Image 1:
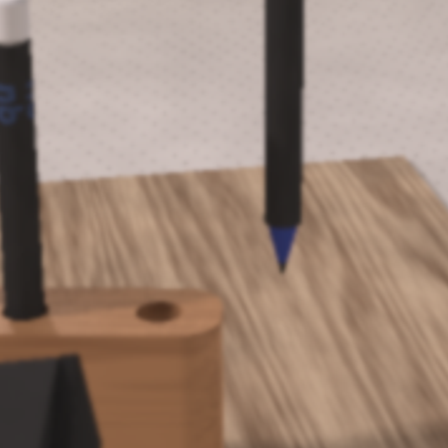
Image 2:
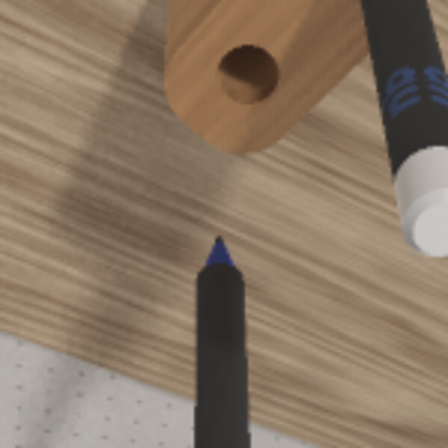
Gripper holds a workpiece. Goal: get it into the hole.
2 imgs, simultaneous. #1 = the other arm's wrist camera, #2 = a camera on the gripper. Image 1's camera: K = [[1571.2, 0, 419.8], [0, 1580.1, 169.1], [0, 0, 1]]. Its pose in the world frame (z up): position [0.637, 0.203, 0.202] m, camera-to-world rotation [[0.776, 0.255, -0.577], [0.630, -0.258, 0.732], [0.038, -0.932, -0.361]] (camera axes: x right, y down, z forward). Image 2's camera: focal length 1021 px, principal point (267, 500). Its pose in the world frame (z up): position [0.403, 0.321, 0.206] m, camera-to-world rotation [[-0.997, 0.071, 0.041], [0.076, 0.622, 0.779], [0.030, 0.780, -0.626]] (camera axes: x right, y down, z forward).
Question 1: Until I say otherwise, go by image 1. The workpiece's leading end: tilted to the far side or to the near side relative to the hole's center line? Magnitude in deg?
0.9° to the near side

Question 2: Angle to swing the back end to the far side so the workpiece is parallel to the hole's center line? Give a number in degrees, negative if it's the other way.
-0.9

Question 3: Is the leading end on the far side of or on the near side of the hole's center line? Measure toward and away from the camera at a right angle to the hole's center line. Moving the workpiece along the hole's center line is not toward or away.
Far side
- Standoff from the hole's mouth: 1.7 mm
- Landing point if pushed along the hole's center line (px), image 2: (219, 231)
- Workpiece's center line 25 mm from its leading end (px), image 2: (220, 331)

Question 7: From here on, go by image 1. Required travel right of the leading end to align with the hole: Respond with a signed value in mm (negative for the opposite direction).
-26.8

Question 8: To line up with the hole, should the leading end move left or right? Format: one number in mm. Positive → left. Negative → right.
26.8
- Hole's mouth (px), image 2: (247, 75)
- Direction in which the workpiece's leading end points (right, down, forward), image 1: [-0.04, 0.94, 0.35]
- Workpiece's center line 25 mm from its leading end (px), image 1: (283, 167)
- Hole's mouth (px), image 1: (159, 311)
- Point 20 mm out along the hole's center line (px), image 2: (250, 145)
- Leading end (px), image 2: (219, 237)

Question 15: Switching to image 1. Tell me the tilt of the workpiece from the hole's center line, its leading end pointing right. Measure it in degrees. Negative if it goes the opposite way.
-0.1

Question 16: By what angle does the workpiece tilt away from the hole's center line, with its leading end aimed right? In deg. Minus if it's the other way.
-0.1
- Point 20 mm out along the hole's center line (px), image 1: (157, 225)
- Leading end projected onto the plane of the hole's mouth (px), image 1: (282, 280)
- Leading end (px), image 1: (282, 273)

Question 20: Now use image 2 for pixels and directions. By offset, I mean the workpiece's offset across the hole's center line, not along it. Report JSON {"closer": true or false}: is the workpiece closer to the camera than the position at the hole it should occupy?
{"closer": false}

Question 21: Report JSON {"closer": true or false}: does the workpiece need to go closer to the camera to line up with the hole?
{"closer": true}

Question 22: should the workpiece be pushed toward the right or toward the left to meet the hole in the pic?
toward the right

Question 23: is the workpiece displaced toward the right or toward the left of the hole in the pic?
toward the left
